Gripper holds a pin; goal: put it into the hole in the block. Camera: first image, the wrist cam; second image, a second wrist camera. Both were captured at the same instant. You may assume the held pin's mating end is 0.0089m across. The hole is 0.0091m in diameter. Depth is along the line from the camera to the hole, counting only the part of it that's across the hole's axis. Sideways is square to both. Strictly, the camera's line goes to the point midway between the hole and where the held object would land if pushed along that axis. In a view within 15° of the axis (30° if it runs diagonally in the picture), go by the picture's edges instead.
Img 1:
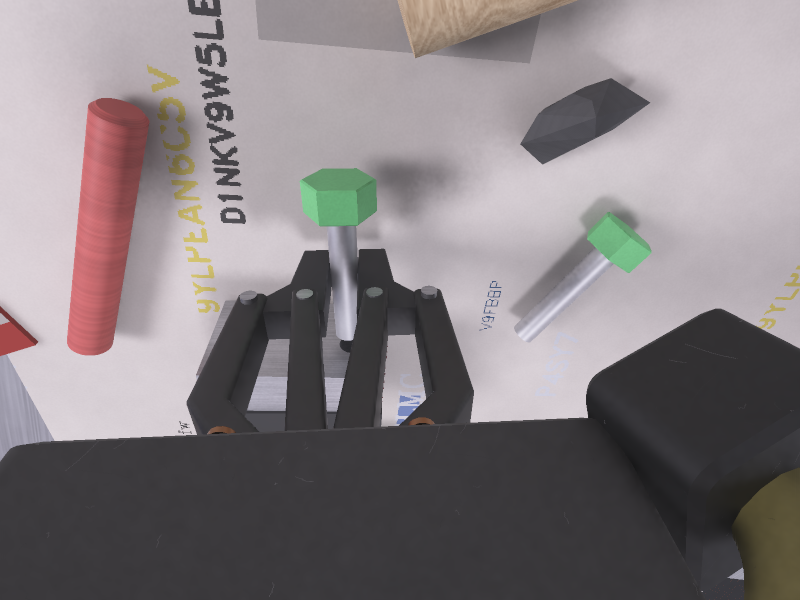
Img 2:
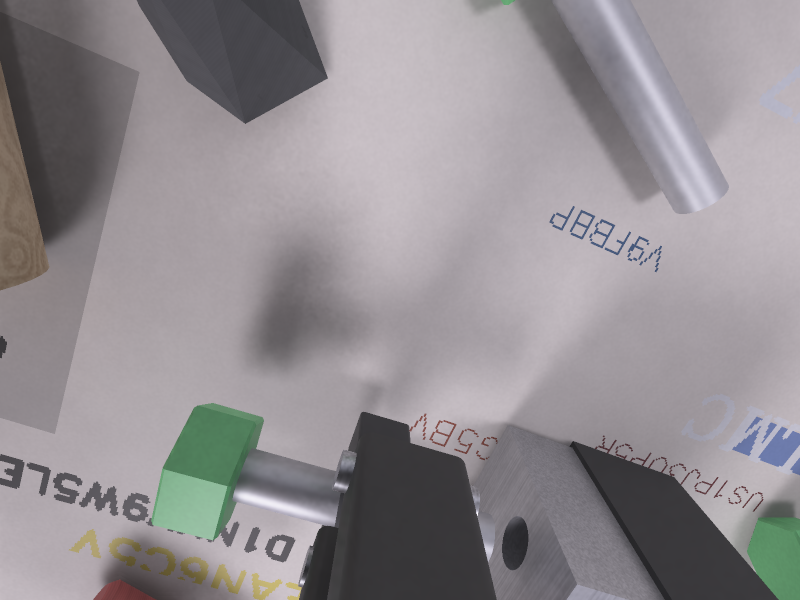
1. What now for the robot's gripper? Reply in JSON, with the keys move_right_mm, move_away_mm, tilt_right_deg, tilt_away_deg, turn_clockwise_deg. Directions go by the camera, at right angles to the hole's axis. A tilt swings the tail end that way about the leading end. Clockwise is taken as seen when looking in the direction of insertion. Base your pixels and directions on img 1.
{"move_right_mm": 1.4, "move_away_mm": 0.0, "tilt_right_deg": 4, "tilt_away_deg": -3, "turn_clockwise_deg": 0}
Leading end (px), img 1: (348, 332)
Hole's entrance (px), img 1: (352, 344)
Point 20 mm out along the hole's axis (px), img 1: (354, 299)
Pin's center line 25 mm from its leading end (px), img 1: (344, 271)
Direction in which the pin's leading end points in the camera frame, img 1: [-0.01, 0.83, 0.56]
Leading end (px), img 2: (484, 539)
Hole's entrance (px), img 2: (514, 542)
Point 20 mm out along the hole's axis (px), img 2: (414, 511)
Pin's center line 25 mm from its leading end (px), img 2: (353, 504)
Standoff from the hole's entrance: 5.4 mm
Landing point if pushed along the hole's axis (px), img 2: (511, 547)
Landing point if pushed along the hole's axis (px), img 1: (348, 344)
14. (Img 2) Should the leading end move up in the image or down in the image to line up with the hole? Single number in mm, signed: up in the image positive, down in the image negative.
1.0
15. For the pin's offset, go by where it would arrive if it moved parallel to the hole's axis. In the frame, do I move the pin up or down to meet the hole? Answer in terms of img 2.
up
